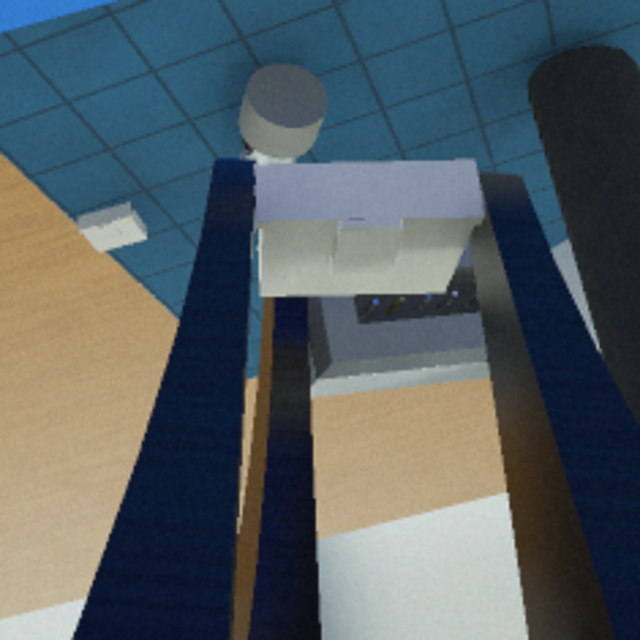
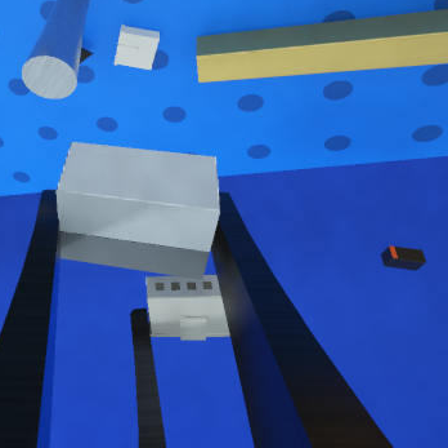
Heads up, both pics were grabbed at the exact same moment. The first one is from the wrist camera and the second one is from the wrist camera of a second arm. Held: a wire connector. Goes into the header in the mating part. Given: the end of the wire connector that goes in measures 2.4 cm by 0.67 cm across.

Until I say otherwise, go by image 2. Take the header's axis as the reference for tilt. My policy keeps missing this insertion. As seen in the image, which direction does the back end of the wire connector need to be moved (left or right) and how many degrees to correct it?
Left, 7 degrees

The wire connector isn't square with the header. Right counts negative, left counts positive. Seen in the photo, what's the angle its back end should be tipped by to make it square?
7°

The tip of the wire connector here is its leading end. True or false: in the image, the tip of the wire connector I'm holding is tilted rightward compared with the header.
False

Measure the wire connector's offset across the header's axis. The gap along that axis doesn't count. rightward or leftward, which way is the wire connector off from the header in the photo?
rightward

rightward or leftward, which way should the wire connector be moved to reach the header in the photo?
leftward

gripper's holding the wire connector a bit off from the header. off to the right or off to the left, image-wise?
to the right

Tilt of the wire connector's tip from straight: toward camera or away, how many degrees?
Toward, 6°
